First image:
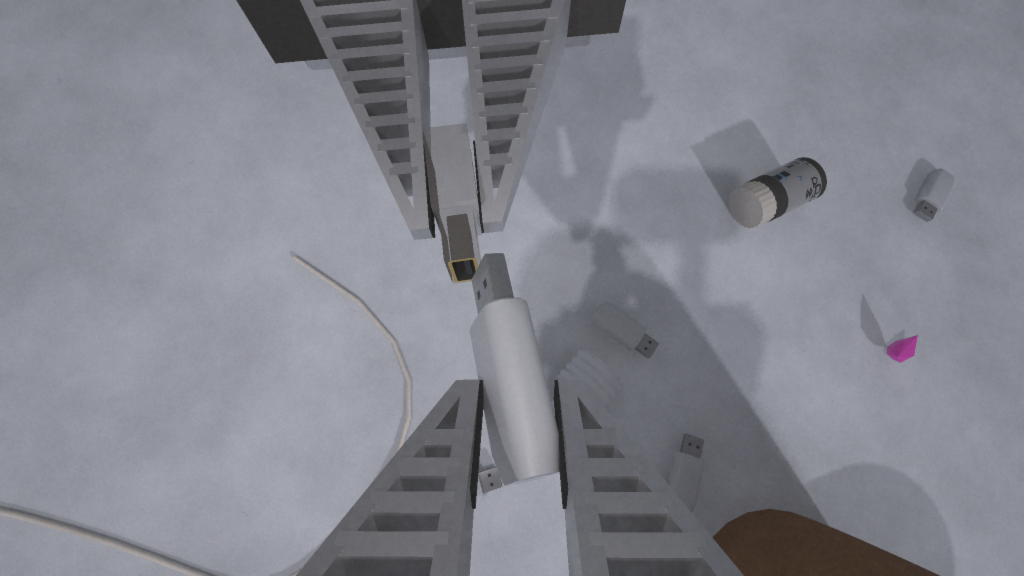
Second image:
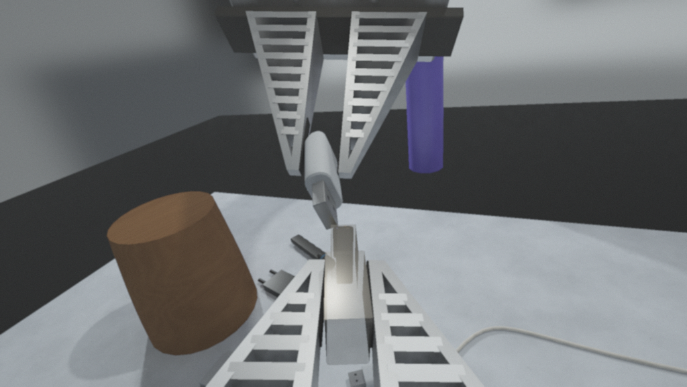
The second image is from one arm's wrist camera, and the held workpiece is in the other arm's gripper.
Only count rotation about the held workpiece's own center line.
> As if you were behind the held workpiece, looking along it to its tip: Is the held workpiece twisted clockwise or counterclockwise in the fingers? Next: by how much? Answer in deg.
19° clockwise

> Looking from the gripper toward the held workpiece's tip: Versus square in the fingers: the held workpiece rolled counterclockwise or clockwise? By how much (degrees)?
19° clockwise
